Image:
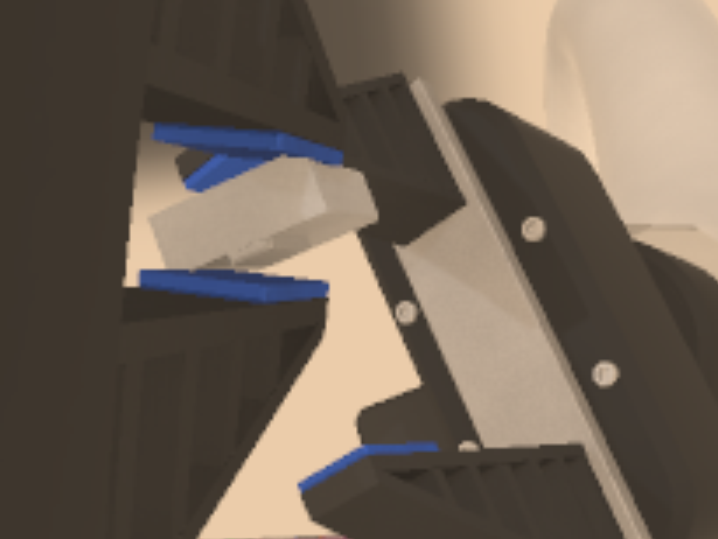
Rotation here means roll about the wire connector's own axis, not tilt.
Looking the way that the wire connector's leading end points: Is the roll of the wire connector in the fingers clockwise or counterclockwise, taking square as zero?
Counterclockwise

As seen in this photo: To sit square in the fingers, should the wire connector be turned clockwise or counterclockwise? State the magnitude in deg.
Clockwise, 28°

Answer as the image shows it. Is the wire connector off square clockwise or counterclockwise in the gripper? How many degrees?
Counterclockwise, 28°
